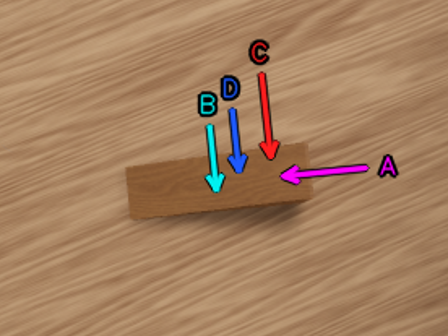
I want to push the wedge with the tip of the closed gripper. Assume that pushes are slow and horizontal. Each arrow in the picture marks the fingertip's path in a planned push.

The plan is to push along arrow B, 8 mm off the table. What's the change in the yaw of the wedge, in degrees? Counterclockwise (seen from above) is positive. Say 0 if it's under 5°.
34
